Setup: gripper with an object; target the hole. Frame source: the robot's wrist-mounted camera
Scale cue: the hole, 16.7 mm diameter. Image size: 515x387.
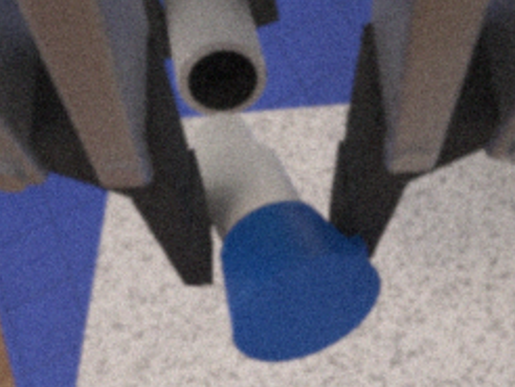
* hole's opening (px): [223, 81]
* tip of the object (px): [221, 142]
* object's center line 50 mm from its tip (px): [299, 296]
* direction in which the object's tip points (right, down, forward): [-0.35, -0.75, 0.56]
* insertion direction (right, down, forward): [-0.20, -0.88, 0.43]
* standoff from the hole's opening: 11.8 mm
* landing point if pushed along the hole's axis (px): [214, 107]
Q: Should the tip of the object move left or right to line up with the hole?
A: right
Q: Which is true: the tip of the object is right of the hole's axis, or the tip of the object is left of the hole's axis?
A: left
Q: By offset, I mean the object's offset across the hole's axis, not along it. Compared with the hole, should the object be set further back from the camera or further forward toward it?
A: Further forward
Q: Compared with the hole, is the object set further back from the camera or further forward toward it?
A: Further back
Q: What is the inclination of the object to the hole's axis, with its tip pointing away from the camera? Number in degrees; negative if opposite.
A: +9
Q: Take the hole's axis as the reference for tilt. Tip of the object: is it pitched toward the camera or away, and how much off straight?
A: Away, 9°
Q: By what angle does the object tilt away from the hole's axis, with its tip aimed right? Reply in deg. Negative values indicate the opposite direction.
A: -10
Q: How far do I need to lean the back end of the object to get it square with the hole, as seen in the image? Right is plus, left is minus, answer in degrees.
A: -10°
